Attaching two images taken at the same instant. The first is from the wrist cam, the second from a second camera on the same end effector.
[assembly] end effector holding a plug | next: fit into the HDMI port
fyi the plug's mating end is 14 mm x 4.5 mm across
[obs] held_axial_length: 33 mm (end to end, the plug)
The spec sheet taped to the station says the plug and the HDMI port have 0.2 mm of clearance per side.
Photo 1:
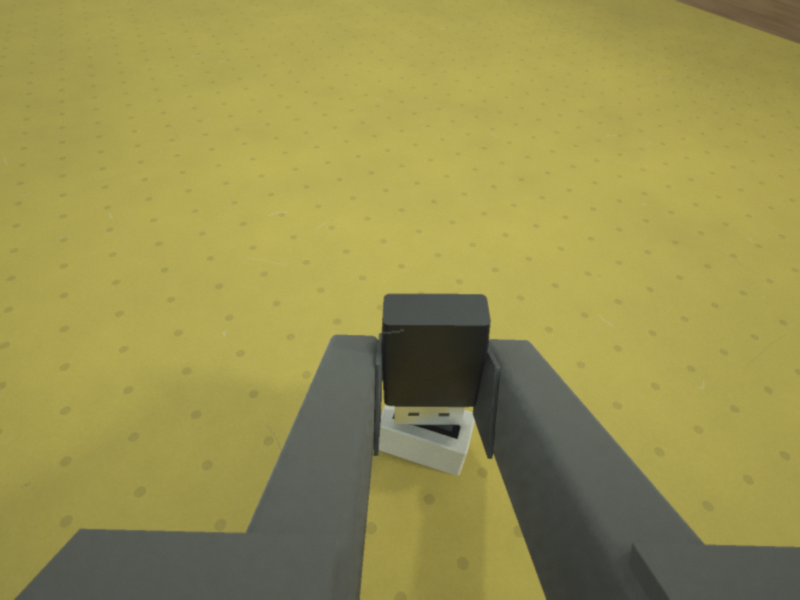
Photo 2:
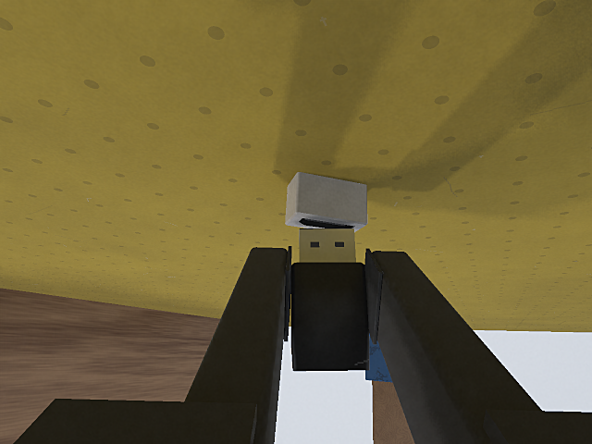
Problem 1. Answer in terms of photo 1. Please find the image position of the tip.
(427, 415)
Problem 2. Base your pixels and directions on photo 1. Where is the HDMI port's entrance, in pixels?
(427, 418)
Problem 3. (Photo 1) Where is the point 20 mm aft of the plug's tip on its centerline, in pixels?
(432, 358)
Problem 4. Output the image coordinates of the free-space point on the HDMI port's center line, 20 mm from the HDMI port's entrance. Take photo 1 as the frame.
(437, 364)
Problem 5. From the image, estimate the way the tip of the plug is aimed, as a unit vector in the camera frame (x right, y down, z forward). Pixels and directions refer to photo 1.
[0.01, 0.70, 0.71]
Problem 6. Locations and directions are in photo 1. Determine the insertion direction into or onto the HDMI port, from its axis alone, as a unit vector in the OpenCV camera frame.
[-0.05, 0.69, 0.72]
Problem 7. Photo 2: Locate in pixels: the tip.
(325, 230)
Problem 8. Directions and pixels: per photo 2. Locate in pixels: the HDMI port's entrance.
(325, 225)
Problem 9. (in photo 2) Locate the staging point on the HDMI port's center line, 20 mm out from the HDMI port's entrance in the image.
(323, 303)
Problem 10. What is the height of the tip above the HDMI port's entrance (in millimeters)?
1.6 mm
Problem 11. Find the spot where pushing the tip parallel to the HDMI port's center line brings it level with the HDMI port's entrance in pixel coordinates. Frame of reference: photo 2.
(326, 225)
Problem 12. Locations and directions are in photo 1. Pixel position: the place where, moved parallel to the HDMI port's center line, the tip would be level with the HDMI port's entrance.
(427, 419)
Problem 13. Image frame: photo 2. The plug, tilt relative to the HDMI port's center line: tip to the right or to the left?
Left
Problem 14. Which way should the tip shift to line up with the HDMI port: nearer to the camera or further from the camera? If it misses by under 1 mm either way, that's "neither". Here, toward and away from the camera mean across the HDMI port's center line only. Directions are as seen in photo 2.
neither
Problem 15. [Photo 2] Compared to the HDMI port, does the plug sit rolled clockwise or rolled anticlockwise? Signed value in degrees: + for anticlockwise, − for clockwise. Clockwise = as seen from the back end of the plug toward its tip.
17.0
